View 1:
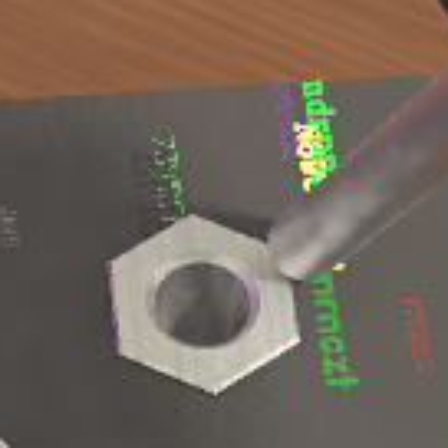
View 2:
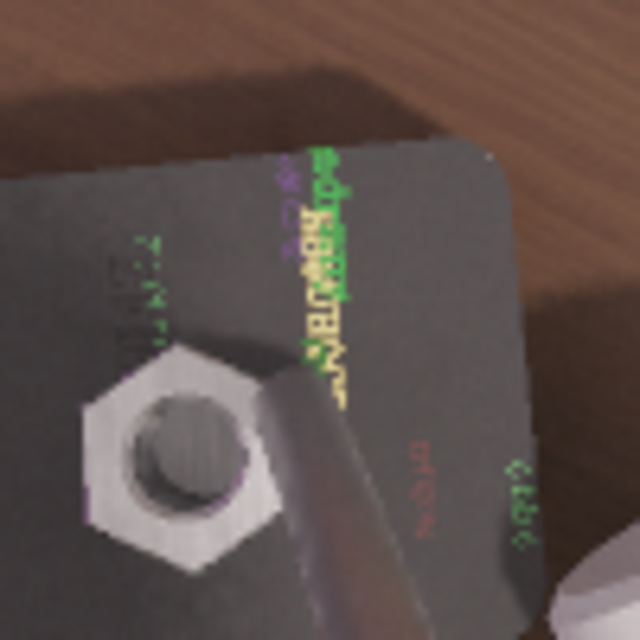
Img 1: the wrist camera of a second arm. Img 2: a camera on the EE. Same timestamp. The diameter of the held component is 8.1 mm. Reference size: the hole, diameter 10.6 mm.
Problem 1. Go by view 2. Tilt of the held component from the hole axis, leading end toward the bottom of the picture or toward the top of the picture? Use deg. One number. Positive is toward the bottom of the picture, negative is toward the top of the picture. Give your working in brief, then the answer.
Leading end at [294, 407]
30 mm back along its center line: [340, 533]
If it were straight, that would be at [263, 431]
The difference has a component of 104.9 px toward the bottom of the picture
At about 11.96 px/mm, that's 104.9 / 11.96 = 8.8 mm
Its back end leans asin(8.8 / 30) = 17° that way, so its leading end points toward the top of the picture
So: -17
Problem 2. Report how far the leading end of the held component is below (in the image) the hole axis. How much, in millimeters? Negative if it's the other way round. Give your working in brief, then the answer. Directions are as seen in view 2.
Leading end at [294, 407], hole at [184, 458]
Gap along the axis ≈ 3.4 mm
Pushed straight in, it lands at [297, 405]
Its miss has a component of 52.3 px toward the top of the picture
Scale that way ≈ 10.31 px/mm
Offset = 52.3 / 10.31 = 5.1 mm
So: -5.1
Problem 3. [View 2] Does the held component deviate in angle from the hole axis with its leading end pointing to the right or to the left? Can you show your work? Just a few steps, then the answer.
Leading end at [294, 407]
30 mm back along its center line: [340, 533]
If it were straight, that would be at [263, 431]
The difference has a component of 75.9 px to the right
At about 11.92 px/mm, that's 75.9 / 11.92 = 6.4 mm
Its back end leans asin(6.4 / 30) = 12° that way, so its leading end points to the left
So: Left
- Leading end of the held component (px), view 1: [304, 244]
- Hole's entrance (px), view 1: [202, 299]
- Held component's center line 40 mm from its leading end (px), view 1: [431, 139]
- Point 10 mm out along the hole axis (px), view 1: [207, 249]
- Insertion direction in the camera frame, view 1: [-0.01, 0.63, 0.78]
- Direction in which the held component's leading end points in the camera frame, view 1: [-0.22, 0.35, 0.91]
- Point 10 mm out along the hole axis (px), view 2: [170, 467]
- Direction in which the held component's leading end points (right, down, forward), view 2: [-0.27, -0.22, 0.94]
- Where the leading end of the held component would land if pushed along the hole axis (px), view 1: [301, 261]
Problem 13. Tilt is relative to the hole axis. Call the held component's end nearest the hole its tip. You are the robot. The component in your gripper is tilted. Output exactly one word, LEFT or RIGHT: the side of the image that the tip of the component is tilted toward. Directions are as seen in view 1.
LEFT
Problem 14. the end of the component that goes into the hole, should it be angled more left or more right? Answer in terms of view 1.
right
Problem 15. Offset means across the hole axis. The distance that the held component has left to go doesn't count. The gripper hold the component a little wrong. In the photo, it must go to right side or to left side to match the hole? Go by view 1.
Left side
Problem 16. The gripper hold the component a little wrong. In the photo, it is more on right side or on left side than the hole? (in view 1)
Right side
